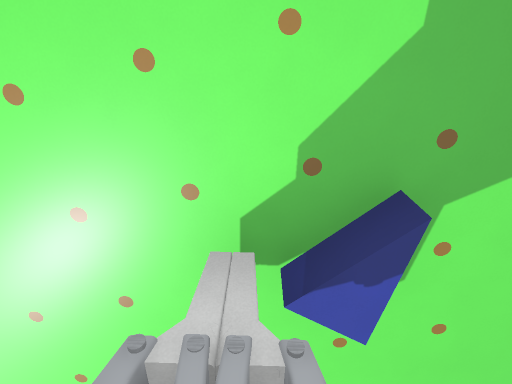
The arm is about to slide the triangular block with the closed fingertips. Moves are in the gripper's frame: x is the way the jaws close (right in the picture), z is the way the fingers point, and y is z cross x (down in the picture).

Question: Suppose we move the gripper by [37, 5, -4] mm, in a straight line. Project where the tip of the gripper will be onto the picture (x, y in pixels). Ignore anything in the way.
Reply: [324, 296]

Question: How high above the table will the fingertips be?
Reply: 17 mm

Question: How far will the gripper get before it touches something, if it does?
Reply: About 12 mm

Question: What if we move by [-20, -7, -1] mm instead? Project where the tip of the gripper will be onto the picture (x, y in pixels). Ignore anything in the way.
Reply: [182, 262]

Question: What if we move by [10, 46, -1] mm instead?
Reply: [255, 355]

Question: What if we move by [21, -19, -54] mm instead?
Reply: [307, 379]

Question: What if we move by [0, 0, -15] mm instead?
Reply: [228, 304]

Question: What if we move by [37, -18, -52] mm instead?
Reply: [377, 376]
